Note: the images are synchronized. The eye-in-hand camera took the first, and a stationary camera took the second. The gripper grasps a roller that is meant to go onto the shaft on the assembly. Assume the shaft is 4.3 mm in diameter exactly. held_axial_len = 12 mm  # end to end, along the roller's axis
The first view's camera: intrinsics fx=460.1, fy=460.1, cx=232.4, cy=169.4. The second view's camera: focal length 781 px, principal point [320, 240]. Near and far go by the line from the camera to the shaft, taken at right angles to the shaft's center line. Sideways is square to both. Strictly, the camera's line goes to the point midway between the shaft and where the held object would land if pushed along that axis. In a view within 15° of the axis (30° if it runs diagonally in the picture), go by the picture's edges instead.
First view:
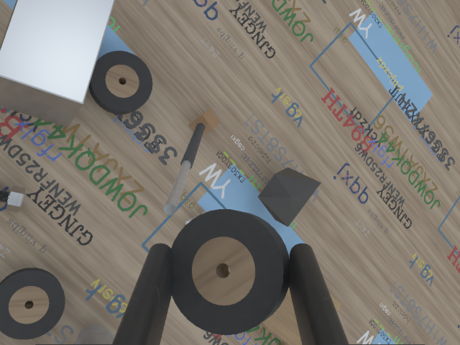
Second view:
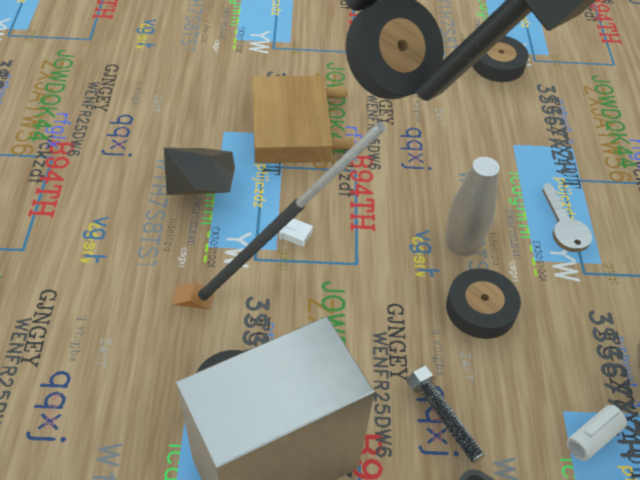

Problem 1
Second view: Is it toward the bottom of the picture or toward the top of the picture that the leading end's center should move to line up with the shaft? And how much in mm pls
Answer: 19 mm down
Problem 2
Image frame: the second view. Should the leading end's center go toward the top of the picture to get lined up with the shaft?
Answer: no
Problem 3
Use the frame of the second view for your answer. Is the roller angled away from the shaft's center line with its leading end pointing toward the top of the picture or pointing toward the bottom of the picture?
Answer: up
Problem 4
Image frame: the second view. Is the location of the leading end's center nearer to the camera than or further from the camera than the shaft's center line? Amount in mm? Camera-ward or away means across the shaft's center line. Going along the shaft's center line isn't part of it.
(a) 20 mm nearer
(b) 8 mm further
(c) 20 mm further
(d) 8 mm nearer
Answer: c
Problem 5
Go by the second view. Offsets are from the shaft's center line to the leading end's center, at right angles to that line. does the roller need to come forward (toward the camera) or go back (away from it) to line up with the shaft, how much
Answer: forward, 20 mm
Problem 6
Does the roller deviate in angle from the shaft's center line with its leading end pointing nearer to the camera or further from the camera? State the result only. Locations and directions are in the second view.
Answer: further
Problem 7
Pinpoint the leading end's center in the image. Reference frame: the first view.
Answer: [234, 268]
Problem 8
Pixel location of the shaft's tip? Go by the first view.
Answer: [169, 209]
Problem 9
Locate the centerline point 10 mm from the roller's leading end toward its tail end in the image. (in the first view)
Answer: [224, 270]
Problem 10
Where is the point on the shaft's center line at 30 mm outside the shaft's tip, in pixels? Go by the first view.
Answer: [155, 246]
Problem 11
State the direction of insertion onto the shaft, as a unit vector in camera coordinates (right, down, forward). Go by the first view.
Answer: [0.00, -0.27, 0.96]
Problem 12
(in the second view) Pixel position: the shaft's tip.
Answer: [381, 126]
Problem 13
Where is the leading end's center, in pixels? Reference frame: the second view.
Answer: [386, 51]
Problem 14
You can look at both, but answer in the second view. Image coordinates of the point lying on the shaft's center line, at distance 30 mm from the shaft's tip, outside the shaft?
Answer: [431, 79]
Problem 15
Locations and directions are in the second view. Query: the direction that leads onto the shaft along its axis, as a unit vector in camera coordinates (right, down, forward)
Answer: [-0.54, 0.47, 0.70]
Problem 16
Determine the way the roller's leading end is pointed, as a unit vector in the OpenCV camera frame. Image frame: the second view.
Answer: [-0.43, 0.00, 0.90]
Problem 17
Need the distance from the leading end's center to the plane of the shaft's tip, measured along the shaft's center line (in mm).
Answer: 12
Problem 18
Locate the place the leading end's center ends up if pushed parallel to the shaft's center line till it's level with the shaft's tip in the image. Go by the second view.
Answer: [368, 71]
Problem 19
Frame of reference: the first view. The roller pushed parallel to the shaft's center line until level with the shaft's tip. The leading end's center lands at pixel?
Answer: [234, 251]
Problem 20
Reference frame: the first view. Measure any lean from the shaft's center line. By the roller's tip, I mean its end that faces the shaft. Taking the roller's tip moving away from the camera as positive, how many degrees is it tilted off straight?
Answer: 21°
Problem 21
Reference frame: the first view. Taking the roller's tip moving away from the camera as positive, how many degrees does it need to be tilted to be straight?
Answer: -21°
